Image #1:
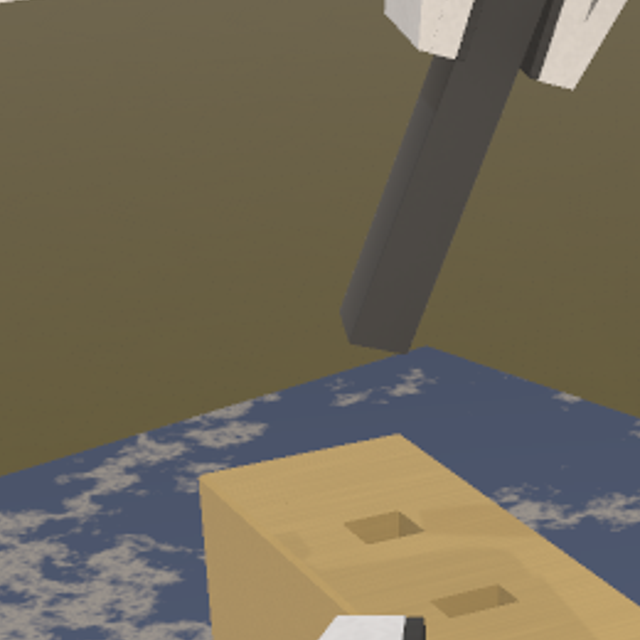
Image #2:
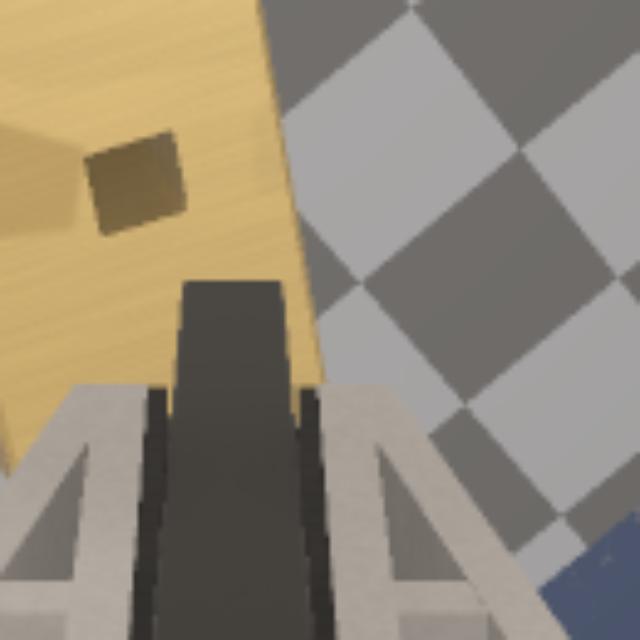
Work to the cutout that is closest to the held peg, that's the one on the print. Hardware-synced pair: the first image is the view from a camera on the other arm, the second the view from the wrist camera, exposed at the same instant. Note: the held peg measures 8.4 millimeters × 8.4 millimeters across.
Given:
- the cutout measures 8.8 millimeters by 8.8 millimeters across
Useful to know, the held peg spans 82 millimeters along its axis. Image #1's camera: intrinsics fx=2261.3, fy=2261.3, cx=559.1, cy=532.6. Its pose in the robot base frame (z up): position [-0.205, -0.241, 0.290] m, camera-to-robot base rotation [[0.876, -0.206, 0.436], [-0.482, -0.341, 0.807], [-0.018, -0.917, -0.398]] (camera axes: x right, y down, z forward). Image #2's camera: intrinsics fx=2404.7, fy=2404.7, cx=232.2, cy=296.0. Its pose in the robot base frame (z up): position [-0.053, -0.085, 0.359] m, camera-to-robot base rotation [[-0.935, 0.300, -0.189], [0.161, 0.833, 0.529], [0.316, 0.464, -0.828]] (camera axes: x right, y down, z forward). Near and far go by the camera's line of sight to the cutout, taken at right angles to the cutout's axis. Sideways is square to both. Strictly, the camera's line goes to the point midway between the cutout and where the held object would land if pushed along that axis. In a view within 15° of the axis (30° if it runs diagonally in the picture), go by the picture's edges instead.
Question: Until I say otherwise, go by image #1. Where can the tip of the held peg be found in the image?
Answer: (372, 333)

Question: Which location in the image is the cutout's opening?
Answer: (383, 527)

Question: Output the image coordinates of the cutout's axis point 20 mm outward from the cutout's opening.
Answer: (375, 391)

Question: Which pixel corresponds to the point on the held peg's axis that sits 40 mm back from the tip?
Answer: (474, 66)

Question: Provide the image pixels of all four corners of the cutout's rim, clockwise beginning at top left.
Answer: (341, 523), (398, 510), (425, 531), (367, 544)

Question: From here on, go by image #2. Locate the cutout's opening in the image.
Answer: (136, 184)

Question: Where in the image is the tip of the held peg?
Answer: (232, 328)

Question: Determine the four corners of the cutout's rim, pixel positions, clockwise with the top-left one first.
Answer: (82, 156), (173, 129), (189, 210), (101, 238)

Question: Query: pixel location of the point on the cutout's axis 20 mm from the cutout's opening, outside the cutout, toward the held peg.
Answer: (202, 283)

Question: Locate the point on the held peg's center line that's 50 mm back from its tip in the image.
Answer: (232, 530)

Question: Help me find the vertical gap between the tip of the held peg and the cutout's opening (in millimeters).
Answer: 28.1 mm

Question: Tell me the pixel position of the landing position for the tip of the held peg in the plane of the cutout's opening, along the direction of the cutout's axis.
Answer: (136, 184)

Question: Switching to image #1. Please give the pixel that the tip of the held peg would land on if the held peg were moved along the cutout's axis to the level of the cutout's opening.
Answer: (383, 527)

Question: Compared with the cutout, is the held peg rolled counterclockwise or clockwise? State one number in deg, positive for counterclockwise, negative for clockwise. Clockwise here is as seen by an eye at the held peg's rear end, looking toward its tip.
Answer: -12

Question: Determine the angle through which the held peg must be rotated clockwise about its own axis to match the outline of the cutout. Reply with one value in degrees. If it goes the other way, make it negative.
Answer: -12

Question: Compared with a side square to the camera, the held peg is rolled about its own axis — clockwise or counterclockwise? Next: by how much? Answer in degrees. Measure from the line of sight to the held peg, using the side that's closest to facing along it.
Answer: Counterclockwise, 21°

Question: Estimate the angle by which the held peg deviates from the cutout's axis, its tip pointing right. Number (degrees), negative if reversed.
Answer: -21

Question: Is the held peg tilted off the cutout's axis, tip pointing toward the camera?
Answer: No

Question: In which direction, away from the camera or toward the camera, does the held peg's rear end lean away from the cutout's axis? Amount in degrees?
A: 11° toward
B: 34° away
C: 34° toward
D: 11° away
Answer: A
